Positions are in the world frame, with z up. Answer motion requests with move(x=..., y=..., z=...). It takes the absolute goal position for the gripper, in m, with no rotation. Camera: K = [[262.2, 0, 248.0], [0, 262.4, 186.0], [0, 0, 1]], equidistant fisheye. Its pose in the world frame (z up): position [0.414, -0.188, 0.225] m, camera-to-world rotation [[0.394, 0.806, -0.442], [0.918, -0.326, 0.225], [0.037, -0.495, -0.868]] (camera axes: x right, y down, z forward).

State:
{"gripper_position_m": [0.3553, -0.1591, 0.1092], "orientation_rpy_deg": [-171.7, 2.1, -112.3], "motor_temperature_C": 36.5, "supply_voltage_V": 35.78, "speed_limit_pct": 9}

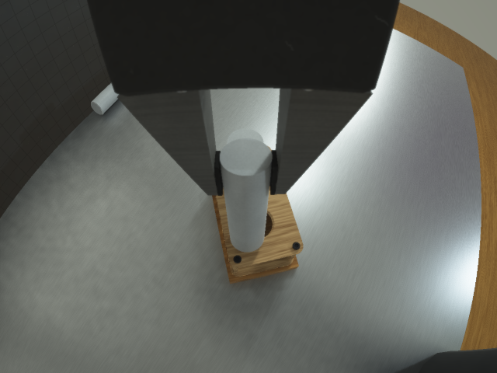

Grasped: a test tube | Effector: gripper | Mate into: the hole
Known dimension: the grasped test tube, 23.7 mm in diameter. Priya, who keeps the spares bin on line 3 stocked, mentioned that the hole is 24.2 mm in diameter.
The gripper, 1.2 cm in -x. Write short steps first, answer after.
Now at [0.3553, -0.1591, 0.1092]
Move by [-0.0120, 0.0000, 0.0000]
x: 0.3553 - 0.0120 = 0.3433
y: -0.1591 + 0.0000 = -0.1591
z: 0.1092 + 0.0000 = 0.1092
Final answer: move(x=0.3433, y=-0.1591, z=0.1092)

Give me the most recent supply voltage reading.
35.78 V
